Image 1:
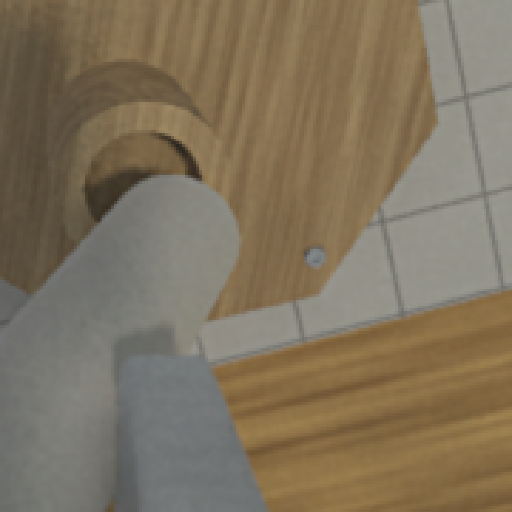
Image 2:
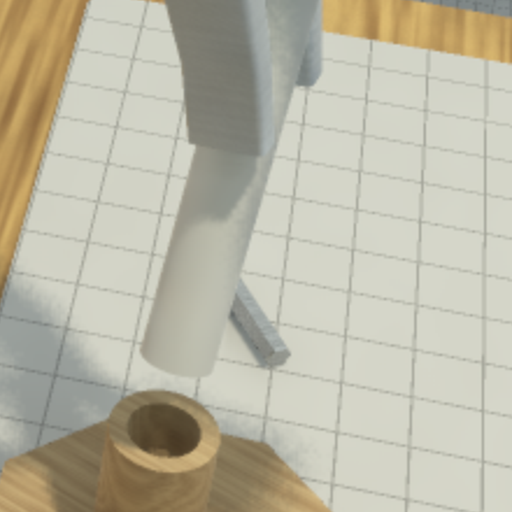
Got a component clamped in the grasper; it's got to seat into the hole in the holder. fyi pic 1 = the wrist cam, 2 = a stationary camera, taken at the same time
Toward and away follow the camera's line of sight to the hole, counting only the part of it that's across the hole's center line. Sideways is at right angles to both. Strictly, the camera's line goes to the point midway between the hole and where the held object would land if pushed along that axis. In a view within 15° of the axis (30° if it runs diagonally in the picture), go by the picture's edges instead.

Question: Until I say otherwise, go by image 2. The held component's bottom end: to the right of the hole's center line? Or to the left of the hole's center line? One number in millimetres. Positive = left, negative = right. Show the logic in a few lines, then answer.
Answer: Leading end at (176, 359), hole at (163, 430)
Gap along the axis ≈ 28.6 mm
Pushed straight in, it lands at (163, 434)
Its miss has a component of 0.2 px left
Scale that way ≈ 3.64 px/mm
Offset = 0.2 / 3.64 = 0.1 mm
Answer: +0.1
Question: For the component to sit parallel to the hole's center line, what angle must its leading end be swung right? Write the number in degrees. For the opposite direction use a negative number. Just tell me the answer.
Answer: +5
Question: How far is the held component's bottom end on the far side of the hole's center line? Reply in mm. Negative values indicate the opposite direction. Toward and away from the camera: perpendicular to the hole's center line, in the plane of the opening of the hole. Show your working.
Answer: Image 2: leading end at (176, 359), hole at (163, 430)
Image 1: leading end at (174, 237), hole at (143, 187)
Let g be the gap along the axis, d the offset away from image 2's camera, and s the offset to the right in image 2
s ≈ 0.0 mm
In image 2 it looks 19.1 mm out along the axis: 0.71 g + 0.71 d = 19.1
In image 1 it looks 1.5 mm across the axis (right is positive): -0.99 d + 0.12 s = 1.5
Solving: g = 28.4 mm, d = -1.5 mm
Answer: -1.5
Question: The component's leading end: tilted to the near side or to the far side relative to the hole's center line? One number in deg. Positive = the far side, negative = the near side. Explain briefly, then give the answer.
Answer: If it were straight, the component would be seen about 47° from end-on
It's seen about 66° from end-on
Its rear end leans 66 - 47 = 19° to the far side, so its leading end points to the near side
Answer: -19
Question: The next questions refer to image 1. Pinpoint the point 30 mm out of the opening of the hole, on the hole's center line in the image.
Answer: (165, 242)
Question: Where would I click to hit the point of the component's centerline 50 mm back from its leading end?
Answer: (85, 364)
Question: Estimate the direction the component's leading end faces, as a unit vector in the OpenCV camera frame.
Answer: [0.34, -0.26, 0.90]
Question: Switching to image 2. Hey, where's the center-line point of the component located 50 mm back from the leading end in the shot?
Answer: (223, 190)
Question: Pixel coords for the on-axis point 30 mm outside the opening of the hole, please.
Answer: (178, 352)
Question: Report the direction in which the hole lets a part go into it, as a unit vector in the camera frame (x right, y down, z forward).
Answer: [-0.06, 0.80, 0.59]
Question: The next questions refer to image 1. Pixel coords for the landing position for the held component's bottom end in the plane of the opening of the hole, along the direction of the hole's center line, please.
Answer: (151, 185)
